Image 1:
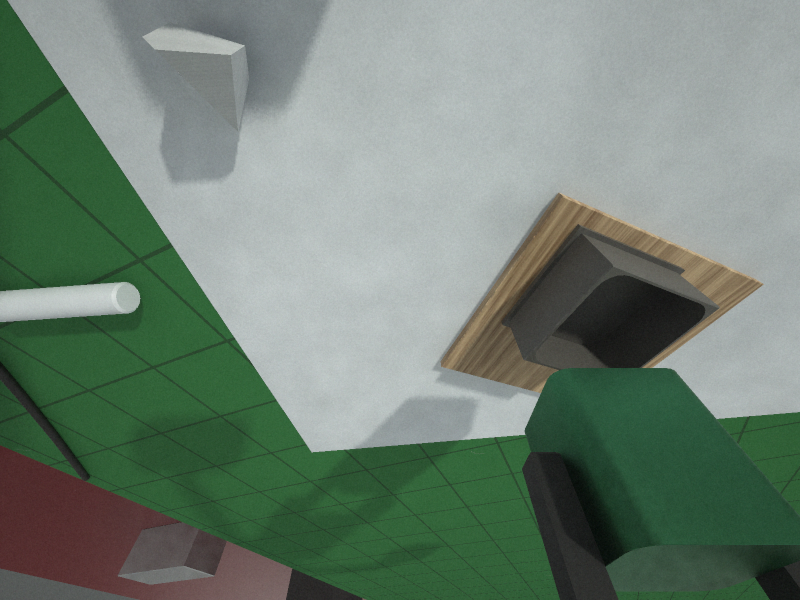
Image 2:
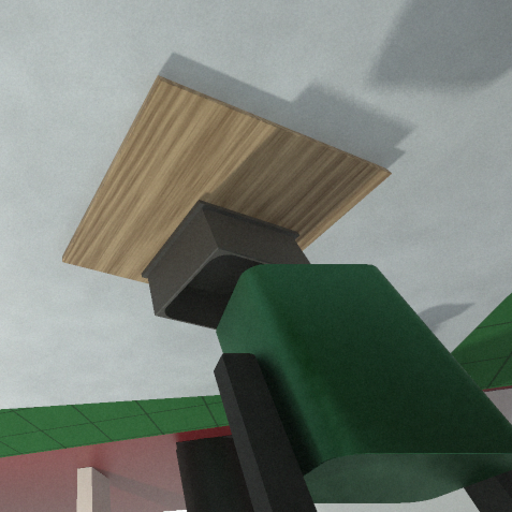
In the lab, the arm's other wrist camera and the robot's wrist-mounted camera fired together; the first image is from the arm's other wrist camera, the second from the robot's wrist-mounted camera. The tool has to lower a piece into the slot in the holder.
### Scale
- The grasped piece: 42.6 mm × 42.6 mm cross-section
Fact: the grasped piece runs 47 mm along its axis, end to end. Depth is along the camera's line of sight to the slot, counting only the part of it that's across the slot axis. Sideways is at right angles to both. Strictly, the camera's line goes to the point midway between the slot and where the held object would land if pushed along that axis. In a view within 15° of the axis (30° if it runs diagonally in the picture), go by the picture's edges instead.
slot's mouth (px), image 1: [615, 336]
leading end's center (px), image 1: [593, 406]
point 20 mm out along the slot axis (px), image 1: [649, 380]
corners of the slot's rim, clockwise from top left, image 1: [613, 269], [715, 309], [617, 385], [528, 359]
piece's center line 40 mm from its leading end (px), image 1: [665, 539]
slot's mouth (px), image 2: [232, 298]
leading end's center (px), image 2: [289, 305]
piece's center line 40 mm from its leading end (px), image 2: [366, 447]
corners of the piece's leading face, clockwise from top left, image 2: [245, 263], [386, 263], [325, 337], [212, 337]
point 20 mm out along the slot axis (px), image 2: [251, 345]
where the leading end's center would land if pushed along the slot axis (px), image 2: [269, 267]
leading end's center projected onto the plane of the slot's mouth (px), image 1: [574, 371]
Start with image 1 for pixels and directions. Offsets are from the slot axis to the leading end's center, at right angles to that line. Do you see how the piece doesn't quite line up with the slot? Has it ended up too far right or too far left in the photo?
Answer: It's ended up too far left.
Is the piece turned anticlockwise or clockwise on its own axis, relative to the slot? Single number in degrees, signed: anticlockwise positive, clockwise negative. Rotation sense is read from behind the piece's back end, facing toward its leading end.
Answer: 21.3
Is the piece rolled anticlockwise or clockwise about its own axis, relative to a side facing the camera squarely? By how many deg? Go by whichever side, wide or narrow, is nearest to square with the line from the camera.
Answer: clockwise, 34.6°
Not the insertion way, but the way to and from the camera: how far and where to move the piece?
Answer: 10 mm closer to the camera
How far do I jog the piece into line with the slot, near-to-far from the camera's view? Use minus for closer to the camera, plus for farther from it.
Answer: -10 mm
